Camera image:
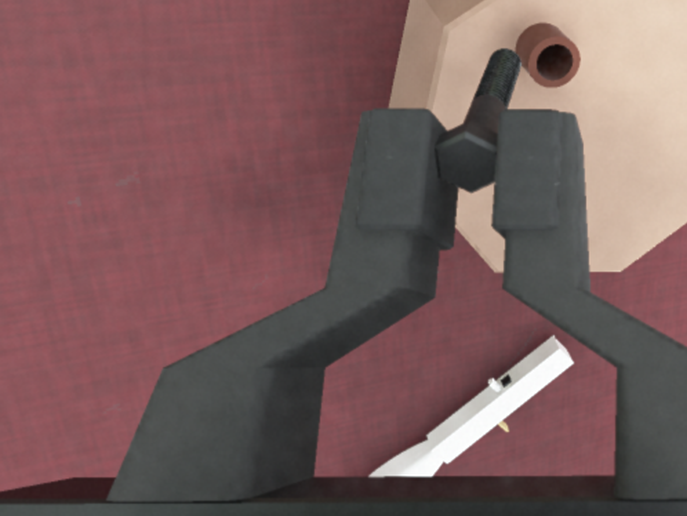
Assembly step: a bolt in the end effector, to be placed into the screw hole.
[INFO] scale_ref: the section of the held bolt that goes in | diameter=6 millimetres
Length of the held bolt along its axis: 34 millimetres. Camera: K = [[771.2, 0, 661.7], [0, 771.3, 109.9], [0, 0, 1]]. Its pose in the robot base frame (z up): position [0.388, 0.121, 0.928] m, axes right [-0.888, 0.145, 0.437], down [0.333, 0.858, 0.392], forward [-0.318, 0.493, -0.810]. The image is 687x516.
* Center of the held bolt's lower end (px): (505, 62)
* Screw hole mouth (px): (554, 62)
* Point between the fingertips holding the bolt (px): (479, 129)
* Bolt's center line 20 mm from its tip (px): (485, 116)
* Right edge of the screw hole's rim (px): (573, 59)
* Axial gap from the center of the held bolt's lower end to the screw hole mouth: 5.0 mm
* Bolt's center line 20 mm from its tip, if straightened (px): (539, 104)
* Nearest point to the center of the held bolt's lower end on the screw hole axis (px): (563, 71)
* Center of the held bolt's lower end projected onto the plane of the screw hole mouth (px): (498, 53)
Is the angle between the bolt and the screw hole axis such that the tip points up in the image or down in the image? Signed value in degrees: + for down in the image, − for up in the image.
-4
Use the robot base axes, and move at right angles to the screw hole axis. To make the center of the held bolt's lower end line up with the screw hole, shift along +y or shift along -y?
+y
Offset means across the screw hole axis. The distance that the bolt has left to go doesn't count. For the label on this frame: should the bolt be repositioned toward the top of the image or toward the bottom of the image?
Bottom
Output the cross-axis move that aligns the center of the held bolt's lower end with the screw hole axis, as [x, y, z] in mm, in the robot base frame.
[-10.1, 5.6, 0.0]
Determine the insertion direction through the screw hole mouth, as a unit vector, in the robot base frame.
[0.00, 0.00, -1.00]
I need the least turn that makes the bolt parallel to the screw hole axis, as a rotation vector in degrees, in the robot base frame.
[0, -25, 0]
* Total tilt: 25 deg
